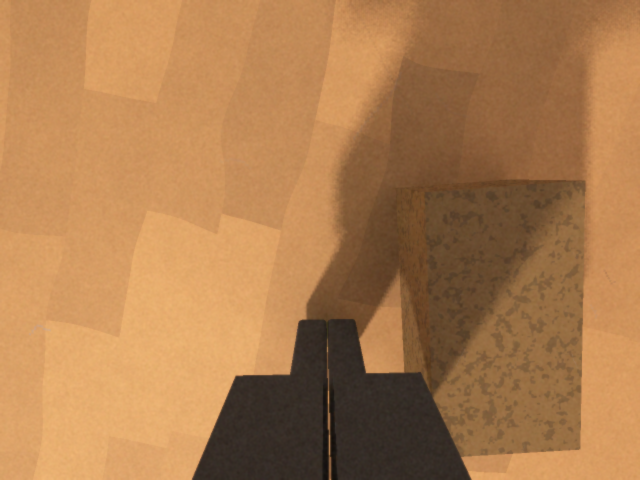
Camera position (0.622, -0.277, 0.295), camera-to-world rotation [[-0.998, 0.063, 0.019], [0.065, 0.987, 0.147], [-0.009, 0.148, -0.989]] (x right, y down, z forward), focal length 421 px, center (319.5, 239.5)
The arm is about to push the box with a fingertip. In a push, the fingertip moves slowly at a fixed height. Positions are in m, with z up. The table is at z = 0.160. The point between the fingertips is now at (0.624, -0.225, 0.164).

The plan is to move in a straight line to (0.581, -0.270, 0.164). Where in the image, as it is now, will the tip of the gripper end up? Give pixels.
(457, 189)

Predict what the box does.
It slides, and turns clockwise by about 30° (seen from above).

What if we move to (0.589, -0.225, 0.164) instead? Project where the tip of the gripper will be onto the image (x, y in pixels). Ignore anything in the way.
(434, 330)

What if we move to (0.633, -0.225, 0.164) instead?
(300, 338)
